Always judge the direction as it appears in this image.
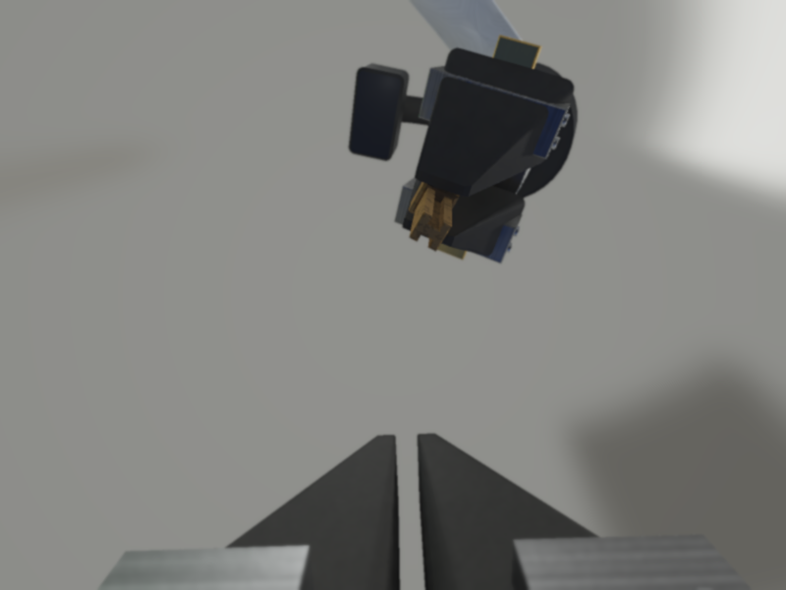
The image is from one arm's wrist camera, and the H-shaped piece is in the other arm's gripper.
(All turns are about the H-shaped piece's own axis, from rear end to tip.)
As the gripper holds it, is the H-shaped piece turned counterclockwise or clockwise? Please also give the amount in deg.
clockwise, 14°
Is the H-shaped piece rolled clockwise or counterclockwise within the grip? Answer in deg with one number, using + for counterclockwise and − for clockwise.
-14
